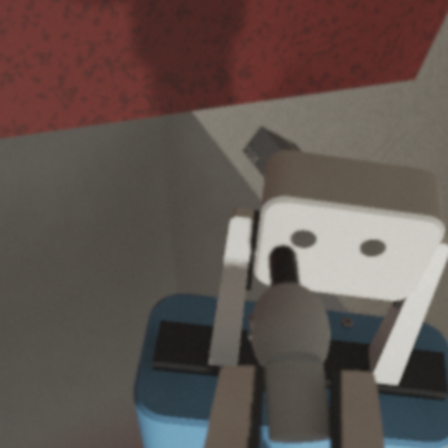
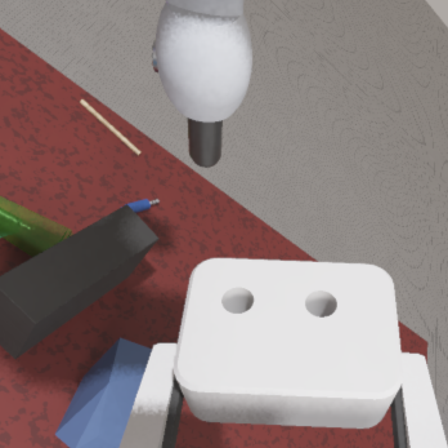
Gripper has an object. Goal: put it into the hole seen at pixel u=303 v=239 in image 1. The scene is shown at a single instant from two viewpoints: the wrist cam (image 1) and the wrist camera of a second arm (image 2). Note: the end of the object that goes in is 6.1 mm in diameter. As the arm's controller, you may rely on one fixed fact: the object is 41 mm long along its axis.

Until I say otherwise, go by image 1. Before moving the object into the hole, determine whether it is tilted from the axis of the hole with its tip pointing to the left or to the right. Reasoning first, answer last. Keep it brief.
Tip at (282, 252)
30 mm back along its center line: (295, 383)
If it were straight, that would be at (272, 381)
The difference has a component of 22.6 px to the right
At about 5.64 px/mm, that's 22.6 / 5.64 = 4.0 mm
Its back end leans asin(4.0 / 30) = 8° that way, so its tip points to the left
Answer: left
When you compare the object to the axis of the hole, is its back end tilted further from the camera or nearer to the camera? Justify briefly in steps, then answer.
If it were straight, the object would be seen about 48° from end-on
It's seen about 51° from end-on
Its back end leans 51 - 48 = 3° further from the camera, so its tip points nearer to the camera
Answer: further
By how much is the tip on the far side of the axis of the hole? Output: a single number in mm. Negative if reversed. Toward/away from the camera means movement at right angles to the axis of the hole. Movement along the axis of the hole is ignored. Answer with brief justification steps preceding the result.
Image 1: tip at (282, 252), hole at (303, 239)
Image 2: tip at (205, 158), hole at (237, 300)
Let g be the gap along the axis, d the offset away from image 1's camera, and s the offset to the right in image 1
s ≈ -4.6 mm
In image 1 it looks 2.8 mm out along the axis: 0.73 g + 0.68 d + 0.01 s = 2.8
In image 2 it looks 27.7 mm out along the axis: 0.59 g - 0.81 d - 0.09 s = 27.7
Solving: g = 21.0 mm, d = -18.4 mm
Answer: -18.4
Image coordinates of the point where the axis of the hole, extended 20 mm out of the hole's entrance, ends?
(300, 303)
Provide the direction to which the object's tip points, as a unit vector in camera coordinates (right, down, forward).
[-0.09, -0.87, 0.49]
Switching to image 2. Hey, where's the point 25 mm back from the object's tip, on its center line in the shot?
(204, 16)
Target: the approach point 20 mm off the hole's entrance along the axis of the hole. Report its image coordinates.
(228, 233)
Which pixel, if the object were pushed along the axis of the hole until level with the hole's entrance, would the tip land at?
(217, 236)
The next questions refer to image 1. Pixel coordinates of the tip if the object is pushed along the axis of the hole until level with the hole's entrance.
(287, 180)
